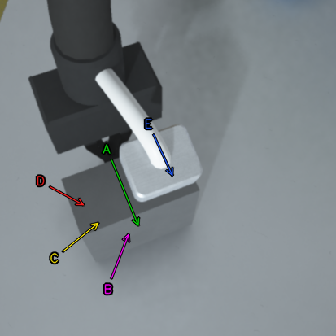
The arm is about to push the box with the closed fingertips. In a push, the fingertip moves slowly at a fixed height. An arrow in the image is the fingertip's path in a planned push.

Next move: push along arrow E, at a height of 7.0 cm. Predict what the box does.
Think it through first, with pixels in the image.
The push goes from (153, 134) to (172, 175).
In the image, it goes mostly down.
The center of mass is at (132, 203). Projected to the push's height, it's at (131, 195).
The push's line passes right of the center of mass.
Pushing down, right of the center of mass, turns it clockwise.
Answer: It slides, and turns clockwise by about 25° (seen from above).
